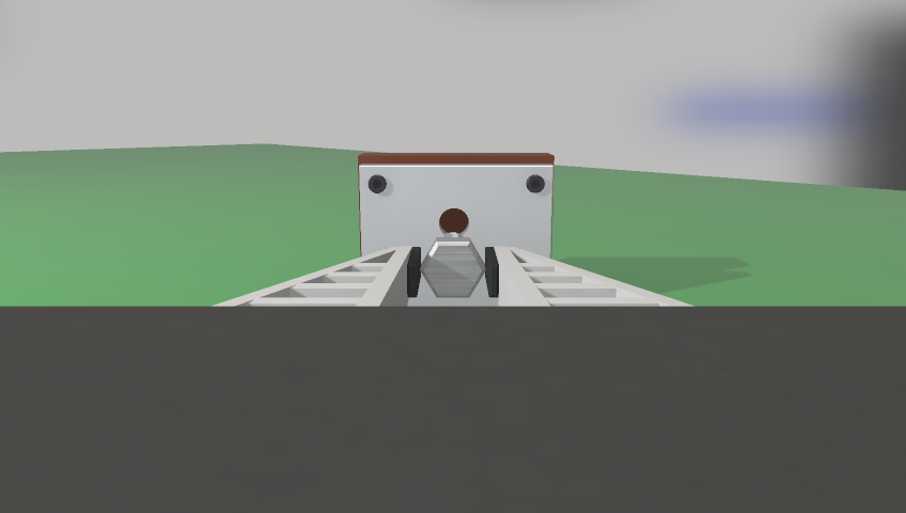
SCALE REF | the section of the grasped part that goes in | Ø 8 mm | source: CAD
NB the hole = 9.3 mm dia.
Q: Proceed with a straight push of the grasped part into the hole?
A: Yes. It's lined up and straight, so push it straight in.
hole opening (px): [454, 223]
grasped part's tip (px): [453, 247]
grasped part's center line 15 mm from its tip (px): [453, 260]
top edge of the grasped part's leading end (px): [453, 232]
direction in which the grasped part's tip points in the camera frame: [0.00, -0.21, 0.98]
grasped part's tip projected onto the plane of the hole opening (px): [452, 222]
